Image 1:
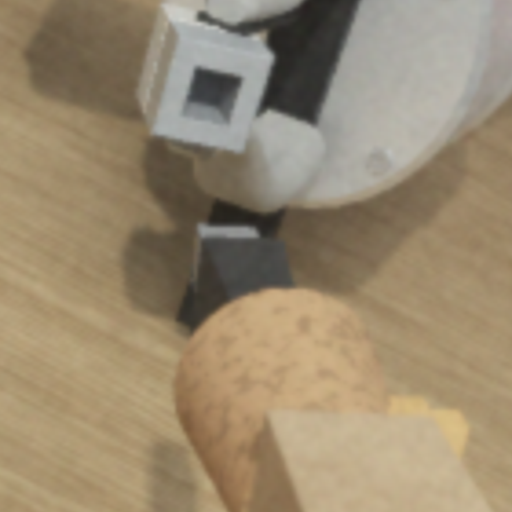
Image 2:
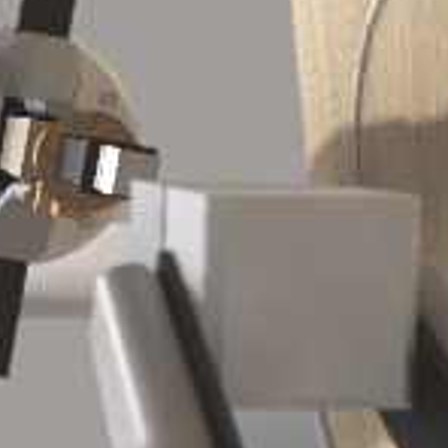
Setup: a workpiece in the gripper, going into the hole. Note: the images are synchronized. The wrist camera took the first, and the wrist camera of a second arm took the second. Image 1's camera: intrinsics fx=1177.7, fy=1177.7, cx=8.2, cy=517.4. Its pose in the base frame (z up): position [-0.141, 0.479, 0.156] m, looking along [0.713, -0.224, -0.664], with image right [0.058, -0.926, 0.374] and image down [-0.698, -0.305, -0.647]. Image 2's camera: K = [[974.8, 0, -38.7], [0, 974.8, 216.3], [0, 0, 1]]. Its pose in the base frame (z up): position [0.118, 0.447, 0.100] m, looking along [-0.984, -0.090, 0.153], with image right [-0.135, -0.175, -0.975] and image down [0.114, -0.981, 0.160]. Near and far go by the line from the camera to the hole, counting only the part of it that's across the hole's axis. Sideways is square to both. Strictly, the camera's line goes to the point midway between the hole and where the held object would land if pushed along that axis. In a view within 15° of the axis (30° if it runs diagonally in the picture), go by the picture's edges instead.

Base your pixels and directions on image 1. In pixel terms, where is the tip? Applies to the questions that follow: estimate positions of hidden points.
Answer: (222, 253)

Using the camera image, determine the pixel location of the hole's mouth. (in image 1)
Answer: (212, 97)

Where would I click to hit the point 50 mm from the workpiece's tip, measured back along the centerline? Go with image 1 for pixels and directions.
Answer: (312, 476)

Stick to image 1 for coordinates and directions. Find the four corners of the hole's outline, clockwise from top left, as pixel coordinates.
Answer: (195, 67), (243, 77), (228, 127), (181, 117)

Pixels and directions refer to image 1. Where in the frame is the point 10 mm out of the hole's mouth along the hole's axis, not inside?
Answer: (222, 117)

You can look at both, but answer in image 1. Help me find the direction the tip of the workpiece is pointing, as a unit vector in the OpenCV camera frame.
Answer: [0.01, -0.54, 0.84]

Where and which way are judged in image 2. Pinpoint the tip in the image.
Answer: (135, 175)

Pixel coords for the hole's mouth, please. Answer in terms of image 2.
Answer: (209, 259)

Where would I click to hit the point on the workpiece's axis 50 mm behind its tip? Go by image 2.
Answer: (70, 156)

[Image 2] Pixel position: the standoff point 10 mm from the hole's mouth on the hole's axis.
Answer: (180, 247)

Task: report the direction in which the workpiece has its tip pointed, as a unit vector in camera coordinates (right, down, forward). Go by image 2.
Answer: [0.08, 0.11, -0.99]

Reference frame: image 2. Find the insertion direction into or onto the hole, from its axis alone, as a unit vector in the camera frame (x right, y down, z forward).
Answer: [0.04, 0.08, -1.00]

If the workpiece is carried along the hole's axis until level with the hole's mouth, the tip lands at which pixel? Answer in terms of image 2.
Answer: (260, 198)

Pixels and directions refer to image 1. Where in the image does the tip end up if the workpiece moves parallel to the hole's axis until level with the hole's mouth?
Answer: (167, 120)

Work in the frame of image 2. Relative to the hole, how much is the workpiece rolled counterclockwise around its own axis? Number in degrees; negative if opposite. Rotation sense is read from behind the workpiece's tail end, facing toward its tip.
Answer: 10

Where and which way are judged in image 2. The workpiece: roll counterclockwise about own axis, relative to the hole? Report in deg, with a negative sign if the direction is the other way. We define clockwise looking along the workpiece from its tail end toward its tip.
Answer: 10

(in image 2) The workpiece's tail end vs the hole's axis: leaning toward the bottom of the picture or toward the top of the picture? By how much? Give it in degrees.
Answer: Up, 1°

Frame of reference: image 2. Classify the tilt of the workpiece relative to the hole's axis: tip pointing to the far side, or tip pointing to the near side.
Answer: Far side

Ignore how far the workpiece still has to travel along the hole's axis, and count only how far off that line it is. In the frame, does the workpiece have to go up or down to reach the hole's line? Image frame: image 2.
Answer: It has to go down in the frame.

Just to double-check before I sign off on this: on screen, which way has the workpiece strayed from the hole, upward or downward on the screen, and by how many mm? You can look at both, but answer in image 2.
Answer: Upward, 7 mm

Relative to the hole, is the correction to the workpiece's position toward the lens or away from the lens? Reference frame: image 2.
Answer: Toward the lens

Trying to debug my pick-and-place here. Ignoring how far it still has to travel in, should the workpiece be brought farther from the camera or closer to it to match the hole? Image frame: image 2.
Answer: Closer
